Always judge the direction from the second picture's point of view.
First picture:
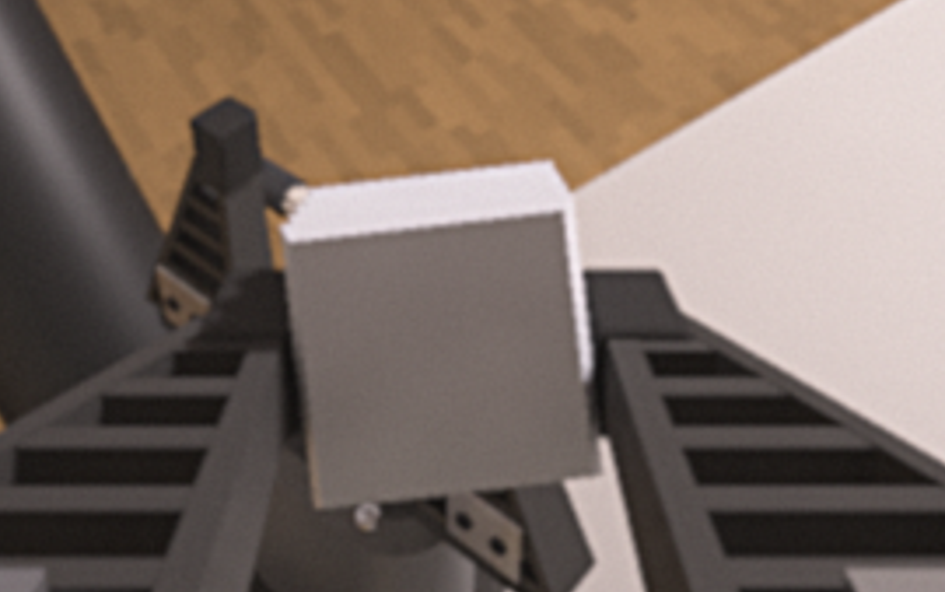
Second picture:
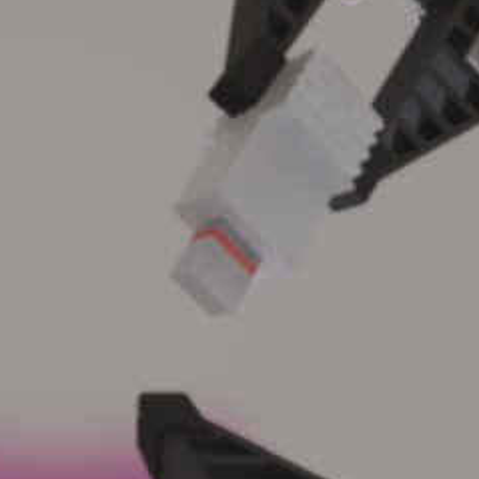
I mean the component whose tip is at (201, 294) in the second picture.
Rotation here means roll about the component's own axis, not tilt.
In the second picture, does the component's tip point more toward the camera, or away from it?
Toward
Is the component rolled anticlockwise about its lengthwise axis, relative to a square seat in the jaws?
No
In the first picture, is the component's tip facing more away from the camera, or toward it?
Away
